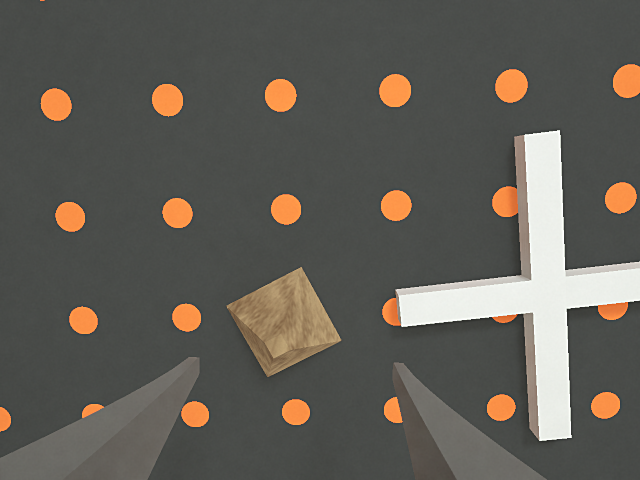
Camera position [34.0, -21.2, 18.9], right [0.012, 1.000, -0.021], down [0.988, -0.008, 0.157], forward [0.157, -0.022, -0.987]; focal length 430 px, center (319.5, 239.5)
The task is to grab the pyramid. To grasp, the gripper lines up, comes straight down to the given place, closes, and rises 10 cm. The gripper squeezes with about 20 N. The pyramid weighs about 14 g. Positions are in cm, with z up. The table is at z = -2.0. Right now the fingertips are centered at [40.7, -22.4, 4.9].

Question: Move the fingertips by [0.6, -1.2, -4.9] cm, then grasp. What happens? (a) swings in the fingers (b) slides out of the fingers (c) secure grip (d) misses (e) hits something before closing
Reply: b

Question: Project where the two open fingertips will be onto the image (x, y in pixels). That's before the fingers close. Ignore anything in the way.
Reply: [204, 330] and [350, 334]

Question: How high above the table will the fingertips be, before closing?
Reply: 2.1 cm

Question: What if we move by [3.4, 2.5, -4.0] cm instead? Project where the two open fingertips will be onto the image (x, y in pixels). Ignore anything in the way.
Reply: [285, 395] and [434, 399]

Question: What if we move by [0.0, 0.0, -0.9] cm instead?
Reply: [206, 354] and [389, 359]

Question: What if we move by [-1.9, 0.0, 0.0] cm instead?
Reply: [196, 311] and [393, 316]

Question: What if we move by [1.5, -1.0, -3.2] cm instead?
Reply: [199, 364] and [356, 368]

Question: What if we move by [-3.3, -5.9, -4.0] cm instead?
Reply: [86, 251] and [242, 254]

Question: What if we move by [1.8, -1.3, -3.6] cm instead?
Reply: [196, 366] and [350, 370]

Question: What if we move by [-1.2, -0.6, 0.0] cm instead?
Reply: [179, 332] and [374, 337]

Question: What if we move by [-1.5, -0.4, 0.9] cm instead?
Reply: [177, 332] and [385, 338]
